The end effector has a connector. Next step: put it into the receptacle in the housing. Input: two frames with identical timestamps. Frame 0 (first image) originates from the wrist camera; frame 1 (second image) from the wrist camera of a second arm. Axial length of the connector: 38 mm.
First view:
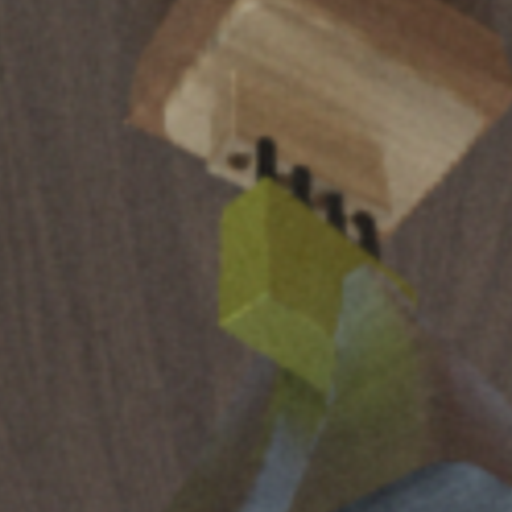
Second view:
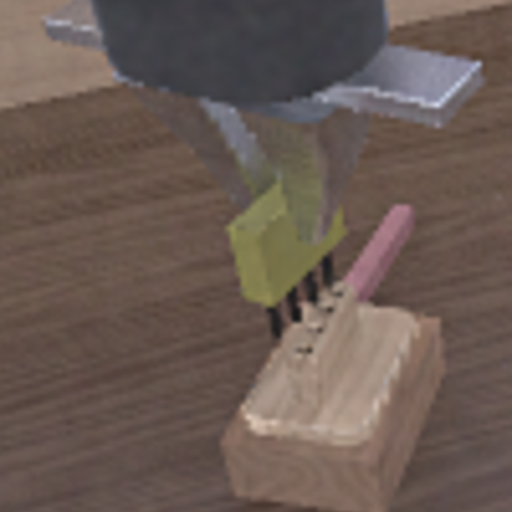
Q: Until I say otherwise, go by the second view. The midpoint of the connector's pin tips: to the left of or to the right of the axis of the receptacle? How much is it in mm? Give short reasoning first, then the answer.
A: Leading end at [305, 311], receptacle at [320, 318]
Gap along the axis ≈ 2.1 mm
Pushed straight in, it lands at [306, 316]
Its miss has a component of 13.5 px to the left
Scale that way ≈ 3.77 px/mm
Offset = 13.5 / 3.77 = 3.6 mm
Final answer: 3.6 mm left

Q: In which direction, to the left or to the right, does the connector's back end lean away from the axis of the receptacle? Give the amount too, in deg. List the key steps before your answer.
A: Leading end at [305, 311]
30 mm back along its center line: [287, 219]
If it were straight, that would be at [287, 219]
The difference has a component of 0.0 px to the left
At about 3.98 px/mm, that's 0.0 / 3.98 = 0.0 mm
Its back end leans asin(0.0 / 30) = 0° that way
Final answer: 0°

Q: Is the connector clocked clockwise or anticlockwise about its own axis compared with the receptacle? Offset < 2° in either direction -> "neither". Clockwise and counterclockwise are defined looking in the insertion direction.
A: Clockwise
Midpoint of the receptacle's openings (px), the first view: [302, 192]
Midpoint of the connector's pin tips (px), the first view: [317, 185]
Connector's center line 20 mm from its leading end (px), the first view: [324, 273]
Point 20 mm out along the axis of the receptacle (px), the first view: [307, 279]
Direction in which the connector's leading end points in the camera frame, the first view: [-0.06, -0.56, 0.83]
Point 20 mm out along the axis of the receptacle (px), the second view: [309, 259]
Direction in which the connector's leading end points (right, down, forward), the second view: [0.07, 0.82, 0.56]
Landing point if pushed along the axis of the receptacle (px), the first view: [317, 176]

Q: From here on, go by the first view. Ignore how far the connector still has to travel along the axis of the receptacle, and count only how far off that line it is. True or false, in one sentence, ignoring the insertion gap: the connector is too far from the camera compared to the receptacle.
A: False, it is not too far from the camera.

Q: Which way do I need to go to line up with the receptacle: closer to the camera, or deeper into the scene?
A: Deeper into the scene.

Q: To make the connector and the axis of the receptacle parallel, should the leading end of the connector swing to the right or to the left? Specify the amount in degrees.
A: 0°

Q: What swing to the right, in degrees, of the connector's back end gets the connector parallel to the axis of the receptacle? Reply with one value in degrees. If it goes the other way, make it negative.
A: 0
